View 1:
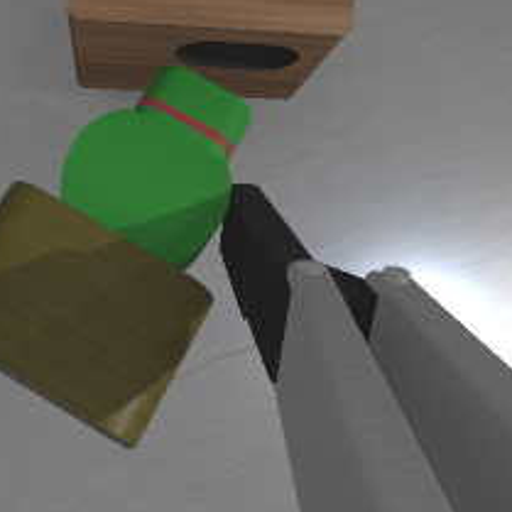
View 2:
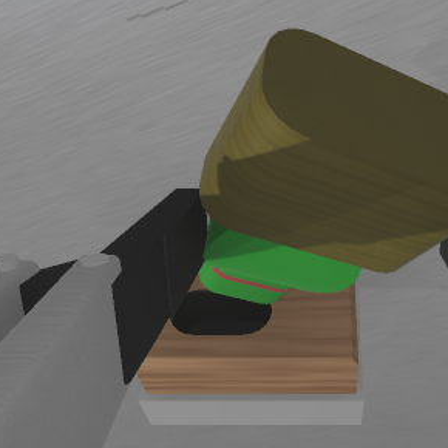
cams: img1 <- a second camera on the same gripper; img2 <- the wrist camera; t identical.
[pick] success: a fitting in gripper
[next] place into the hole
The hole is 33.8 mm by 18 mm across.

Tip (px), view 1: [206, 94]
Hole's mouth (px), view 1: [236, 56]
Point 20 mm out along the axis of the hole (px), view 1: [233, 127]
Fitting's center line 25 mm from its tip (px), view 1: [163, 162]
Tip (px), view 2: [241, 279]
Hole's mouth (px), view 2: [221, 311]
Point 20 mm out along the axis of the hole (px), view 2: [212, 274]
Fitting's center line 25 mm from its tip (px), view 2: [270, 250]
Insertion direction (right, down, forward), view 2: [0.00, 0.70, 0.72]
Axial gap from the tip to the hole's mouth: 9.1 mm
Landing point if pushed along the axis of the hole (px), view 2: [244, 296]
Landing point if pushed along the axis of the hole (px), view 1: [207, 63]

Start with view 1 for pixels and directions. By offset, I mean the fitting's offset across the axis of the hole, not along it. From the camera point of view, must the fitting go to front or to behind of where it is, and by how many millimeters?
To front, 5.1 mm

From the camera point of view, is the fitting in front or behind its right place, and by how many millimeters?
Behind, 5.1 mm

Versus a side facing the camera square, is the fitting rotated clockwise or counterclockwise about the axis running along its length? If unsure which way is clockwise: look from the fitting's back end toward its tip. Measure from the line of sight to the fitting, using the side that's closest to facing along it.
Counterclockwise

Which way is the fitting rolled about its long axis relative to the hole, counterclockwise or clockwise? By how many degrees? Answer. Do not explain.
0°

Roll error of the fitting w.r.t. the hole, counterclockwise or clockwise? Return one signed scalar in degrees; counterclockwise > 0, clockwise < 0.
0

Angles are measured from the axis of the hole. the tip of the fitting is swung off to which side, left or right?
right

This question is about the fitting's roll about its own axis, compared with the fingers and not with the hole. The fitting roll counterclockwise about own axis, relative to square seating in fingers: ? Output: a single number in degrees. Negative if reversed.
-4

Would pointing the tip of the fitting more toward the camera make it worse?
No

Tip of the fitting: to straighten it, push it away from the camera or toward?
Toward

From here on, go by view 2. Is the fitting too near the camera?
No

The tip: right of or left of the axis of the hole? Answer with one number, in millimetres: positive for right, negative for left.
8.5
